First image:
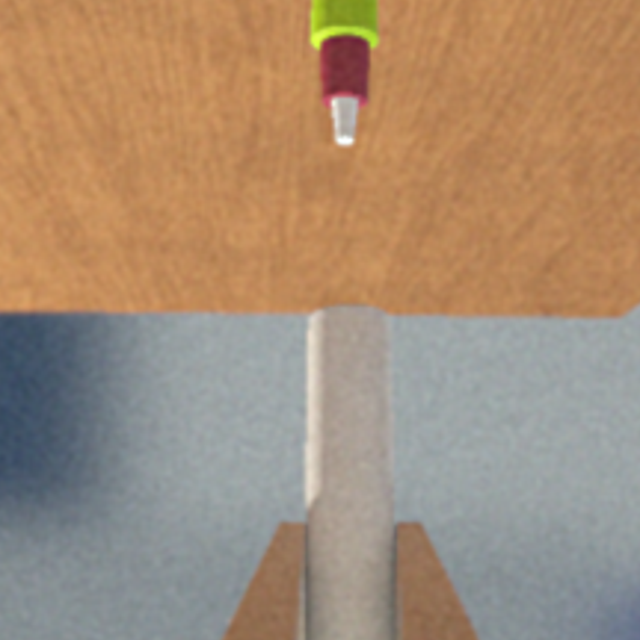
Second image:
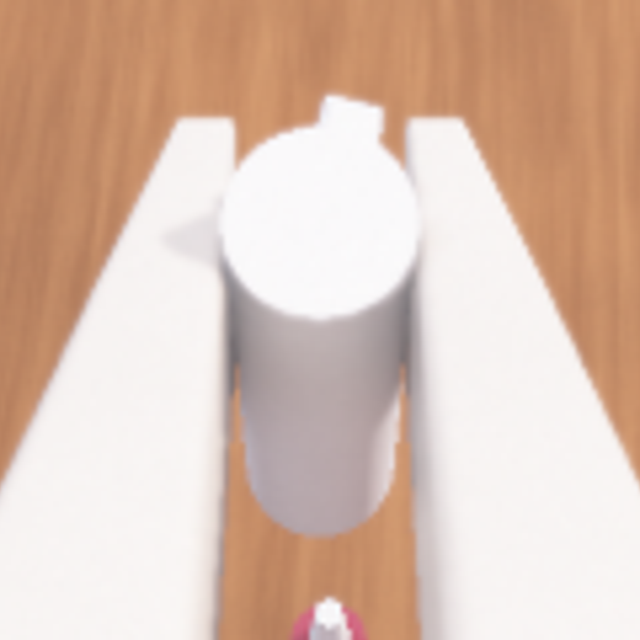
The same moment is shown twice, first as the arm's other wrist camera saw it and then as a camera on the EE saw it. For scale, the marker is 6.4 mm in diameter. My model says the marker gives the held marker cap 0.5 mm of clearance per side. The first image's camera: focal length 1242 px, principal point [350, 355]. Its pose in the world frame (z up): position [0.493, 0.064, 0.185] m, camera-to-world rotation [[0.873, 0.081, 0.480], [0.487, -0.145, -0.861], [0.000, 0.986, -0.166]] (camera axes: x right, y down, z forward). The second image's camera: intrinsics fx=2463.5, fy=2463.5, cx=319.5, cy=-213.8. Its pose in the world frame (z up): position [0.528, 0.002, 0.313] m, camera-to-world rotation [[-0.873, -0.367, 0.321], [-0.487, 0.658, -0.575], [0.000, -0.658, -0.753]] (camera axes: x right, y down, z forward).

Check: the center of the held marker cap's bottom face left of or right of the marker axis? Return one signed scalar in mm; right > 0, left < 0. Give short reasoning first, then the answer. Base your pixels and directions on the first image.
Leading end at [350, 319], marker at [344, 140]
Gap along the axis ≈ 22.1 mm
Pushed straight on, it lands at [350, 144]
Its miss has a component of 5.6 px right
Scale that way ≈ 8.12 px/mm
Offset = 5.6 / 8.12 = 0.7 mm
So: 0.7
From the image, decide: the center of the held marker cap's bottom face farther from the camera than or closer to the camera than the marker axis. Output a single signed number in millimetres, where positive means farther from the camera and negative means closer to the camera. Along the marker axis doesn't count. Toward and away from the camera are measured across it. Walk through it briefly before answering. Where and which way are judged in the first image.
The first image: leading end at [350, 319], marker at [344, 140]
The second image: leading end at [319, 462], marker at [329, 613]
Let g be the gap along the axis, d the offset away from the first image's camera, and s the offset to the right in the first image
s ≈ 0.7 mm
In the first image it looks 21.3 mm out along the axis: 0.94 g + 0.33 d = 21.3
In the second image it looks 9.7 mm out along the axis: 0.38 g + 0.92 d - 0.01 s = 9.7
Solving: g = 22.2 mm, d = 1.4 mm
So: 1.4
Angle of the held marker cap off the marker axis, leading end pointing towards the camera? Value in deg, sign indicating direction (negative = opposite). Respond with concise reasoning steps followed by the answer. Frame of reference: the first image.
If it were straight, the held marker cap would be seen about 79° from end-on
It's seen about 67° from end-on
Its back end leans 79 - 67 = 12° closer to the camera, so its leading end points farther from the camera
So: -12
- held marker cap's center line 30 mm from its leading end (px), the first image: [350, 564]
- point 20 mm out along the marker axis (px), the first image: [344, 299]
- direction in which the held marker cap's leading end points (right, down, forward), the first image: [0.00, -0.93, 0.36]
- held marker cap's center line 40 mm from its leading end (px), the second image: [320, 275]
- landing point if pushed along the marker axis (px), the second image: [319, 596]
